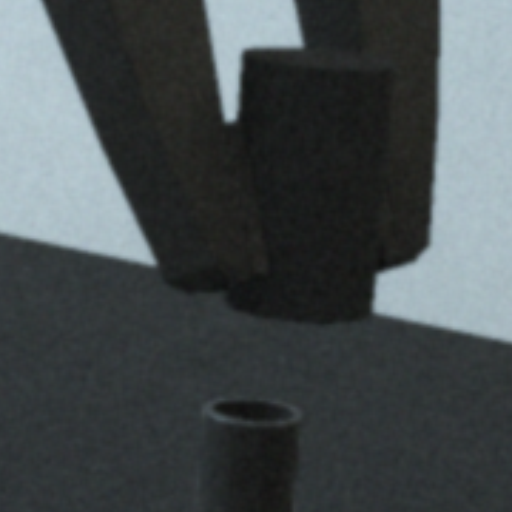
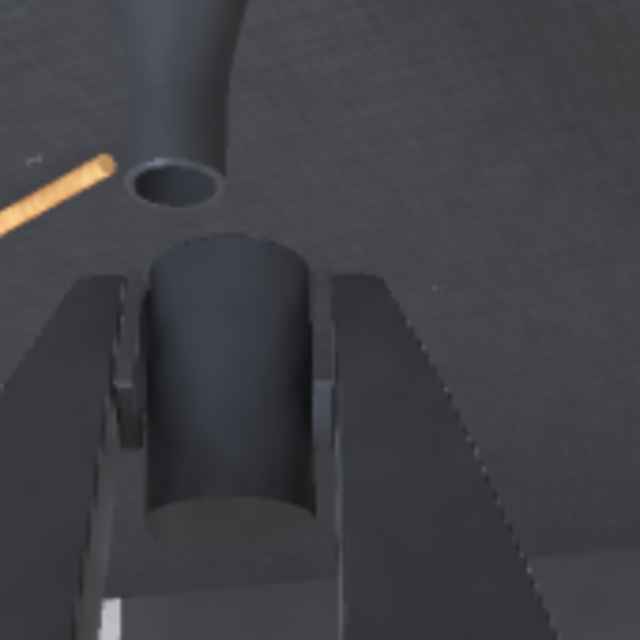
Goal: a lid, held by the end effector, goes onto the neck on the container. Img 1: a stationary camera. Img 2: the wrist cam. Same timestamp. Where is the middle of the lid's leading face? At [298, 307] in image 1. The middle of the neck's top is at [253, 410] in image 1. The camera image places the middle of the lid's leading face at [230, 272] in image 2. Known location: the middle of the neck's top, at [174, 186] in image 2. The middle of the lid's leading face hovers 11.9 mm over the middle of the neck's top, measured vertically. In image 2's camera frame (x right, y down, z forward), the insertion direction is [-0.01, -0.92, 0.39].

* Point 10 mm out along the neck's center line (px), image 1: [260, 330]
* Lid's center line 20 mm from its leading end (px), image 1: [311, 142]
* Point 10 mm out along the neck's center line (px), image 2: [172, 262]
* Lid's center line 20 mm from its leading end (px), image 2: [230, 435]
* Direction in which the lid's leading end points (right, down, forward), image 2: [-0.02, -0.91, 0.42]
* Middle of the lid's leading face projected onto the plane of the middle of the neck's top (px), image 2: [231, 180]
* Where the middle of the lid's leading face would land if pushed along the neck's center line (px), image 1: [289, 402]
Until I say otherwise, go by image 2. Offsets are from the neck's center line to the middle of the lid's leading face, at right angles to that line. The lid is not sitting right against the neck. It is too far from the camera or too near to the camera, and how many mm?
Too near to the camera, by 1.9 mm.
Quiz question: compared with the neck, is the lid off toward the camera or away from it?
Toward it
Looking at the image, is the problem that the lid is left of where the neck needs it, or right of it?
It's right of it.
